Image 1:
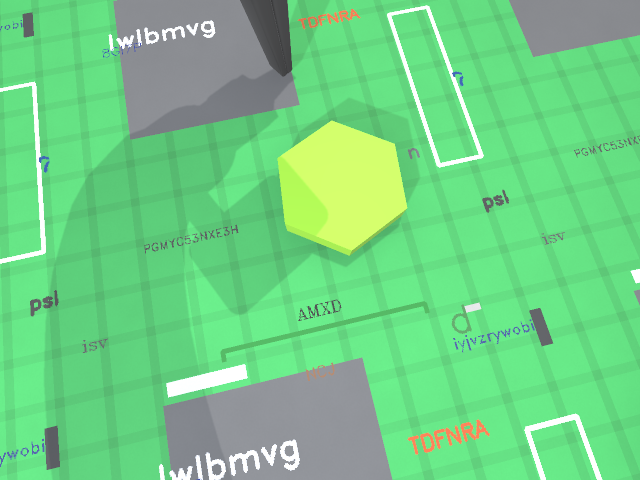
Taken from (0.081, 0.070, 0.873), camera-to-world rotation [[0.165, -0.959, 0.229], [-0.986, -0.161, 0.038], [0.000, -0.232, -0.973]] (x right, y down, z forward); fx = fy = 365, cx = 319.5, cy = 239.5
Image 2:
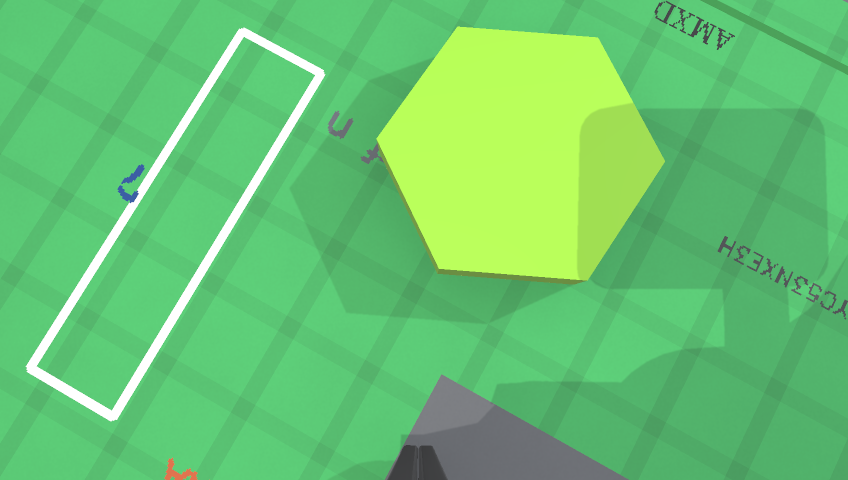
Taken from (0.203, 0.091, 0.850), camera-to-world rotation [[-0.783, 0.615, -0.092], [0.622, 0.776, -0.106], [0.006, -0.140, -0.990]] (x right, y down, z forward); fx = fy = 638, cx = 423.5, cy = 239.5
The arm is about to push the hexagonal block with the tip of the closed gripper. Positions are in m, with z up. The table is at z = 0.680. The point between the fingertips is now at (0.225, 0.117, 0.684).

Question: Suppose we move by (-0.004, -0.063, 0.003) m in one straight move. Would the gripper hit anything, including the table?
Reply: No

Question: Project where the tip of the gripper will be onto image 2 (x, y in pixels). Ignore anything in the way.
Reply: (278, 260)

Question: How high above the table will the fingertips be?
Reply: 0.007 m
